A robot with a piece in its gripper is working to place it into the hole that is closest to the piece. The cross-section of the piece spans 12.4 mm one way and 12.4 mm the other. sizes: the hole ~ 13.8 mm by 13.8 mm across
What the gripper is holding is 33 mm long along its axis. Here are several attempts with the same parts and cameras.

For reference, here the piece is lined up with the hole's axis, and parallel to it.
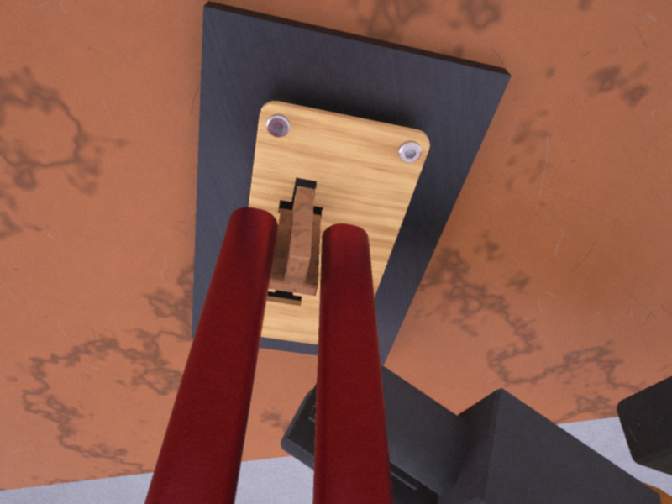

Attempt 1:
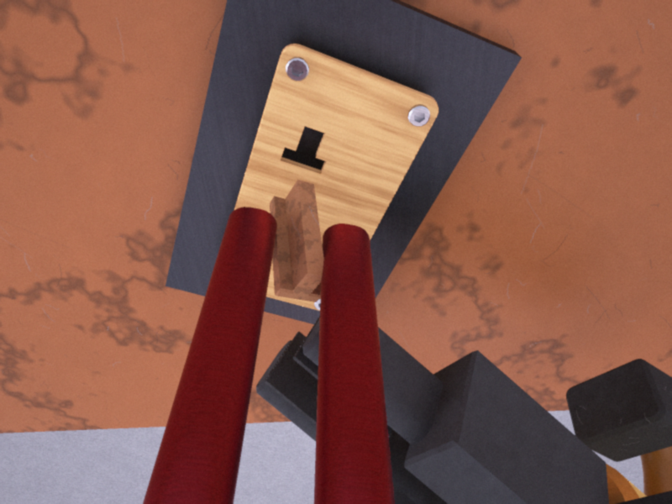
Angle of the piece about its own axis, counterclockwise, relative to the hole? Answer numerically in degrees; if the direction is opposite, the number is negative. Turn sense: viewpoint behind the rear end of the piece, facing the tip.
-6.8
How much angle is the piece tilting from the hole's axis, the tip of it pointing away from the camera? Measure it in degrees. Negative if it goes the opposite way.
-15.1
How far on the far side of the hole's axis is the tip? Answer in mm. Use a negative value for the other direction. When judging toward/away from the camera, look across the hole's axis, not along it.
7.5
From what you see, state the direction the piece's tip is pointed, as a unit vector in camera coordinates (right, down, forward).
[-0.12, -0.81, 0.57]
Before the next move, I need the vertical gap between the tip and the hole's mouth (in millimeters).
14.8 mm

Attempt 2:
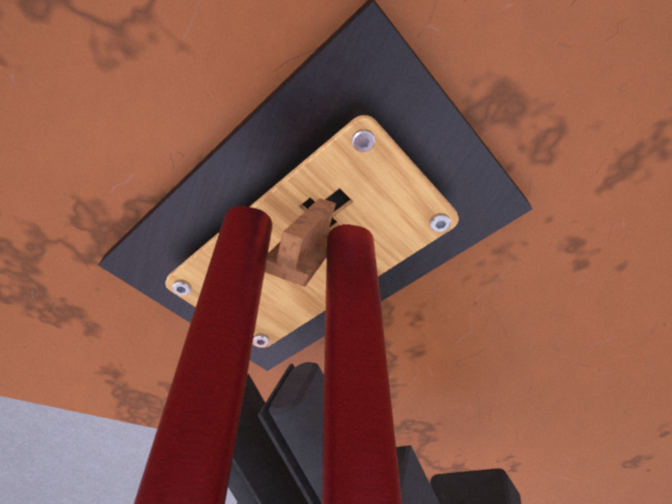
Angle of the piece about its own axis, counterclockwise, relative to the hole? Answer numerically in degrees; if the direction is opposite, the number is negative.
35.1
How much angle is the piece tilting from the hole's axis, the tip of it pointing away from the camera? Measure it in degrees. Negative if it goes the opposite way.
16.7
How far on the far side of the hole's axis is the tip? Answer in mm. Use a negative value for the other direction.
1.7
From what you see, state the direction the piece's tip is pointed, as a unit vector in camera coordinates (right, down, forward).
[0.25, -0.36, 0.90]
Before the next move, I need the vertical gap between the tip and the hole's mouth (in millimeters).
3.5 mm

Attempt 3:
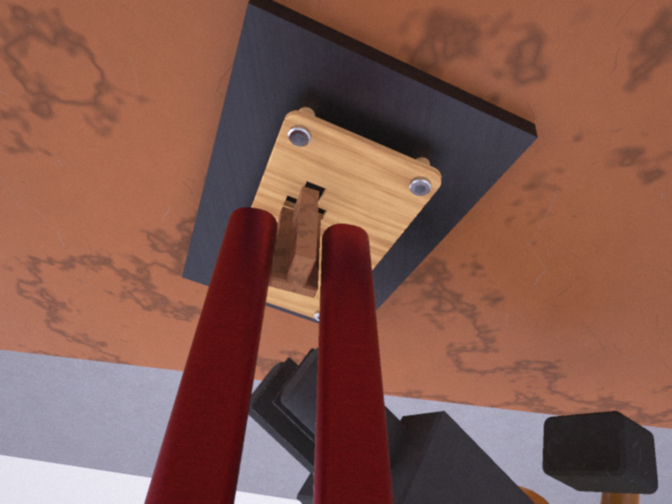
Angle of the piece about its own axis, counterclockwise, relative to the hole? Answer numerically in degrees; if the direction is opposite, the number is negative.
2.7
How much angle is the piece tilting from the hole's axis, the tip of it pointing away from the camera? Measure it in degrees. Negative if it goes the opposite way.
13.0
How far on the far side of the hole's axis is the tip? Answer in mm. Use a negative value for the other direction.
-3.5
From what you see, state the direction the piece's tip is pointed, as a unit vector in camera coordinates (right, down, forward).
[0.00, -0.63, 0.78]
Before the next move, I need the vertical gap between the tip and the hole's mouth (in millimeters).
6.2 mm
